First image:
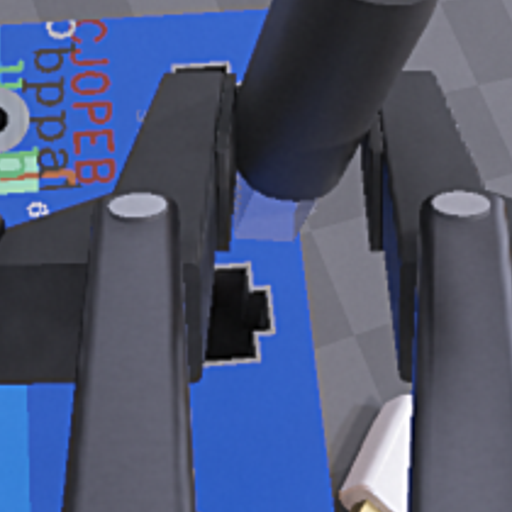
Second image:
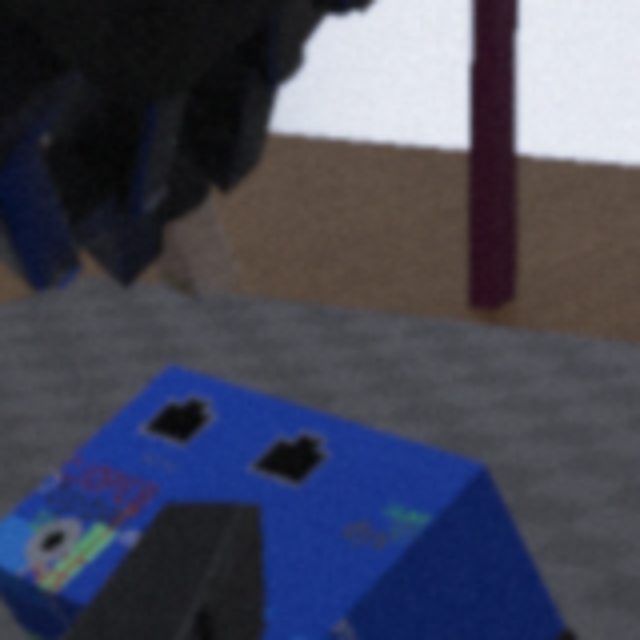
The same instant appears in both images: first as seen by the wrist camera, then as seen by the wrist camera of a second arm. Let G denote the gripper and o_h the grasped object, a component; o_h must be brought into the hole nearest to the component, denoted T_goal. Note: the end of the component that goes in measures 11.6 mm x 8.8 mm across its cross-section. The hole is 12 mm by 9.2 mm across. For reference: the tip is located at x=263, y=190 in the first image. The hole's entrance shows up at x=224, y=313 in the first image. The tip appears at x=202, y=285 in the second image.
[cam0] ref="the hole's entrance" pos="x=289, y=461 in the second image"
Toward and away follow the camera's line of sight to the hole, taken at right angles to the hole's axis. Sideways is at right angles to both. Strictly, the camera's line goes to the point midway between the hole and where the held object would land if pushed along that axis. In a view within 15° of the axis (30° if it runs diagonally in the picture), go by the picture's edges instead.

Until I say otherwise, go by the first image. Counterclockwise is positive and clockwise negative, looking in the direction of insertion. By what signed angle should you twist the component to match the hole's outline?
+6.5°
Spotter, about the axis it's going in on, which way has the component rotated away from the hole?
Clockwise
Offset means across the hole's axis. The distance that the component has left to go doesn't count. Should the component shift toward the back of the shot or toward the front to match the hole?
Toward the front
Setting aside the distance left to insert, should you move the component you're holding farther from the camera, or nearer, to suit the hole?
Nearer
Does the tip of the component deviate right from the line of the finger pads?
no
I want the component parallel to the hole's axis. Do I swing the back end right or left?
left
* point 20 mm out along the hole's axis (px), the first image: x=232, y=256
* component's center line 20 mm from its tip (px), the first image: x=298, y=116
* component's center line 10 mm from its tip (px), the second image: x=179, y=229
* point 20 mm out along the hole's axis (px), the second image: x=235, y=366
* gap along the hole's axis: 33.1 mm
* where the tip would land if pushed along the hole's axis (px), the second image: x=292, y=445
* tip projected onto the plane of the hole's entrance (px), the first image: x=246, y=293
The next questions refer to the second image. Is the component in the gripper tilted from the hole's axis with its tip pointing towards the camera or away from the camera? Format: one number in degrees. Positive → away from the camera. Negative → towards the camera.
-0.9
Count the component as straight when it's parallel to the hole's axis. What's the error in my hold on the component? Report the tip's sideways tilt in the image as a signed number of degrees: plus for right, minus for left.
-6.0°
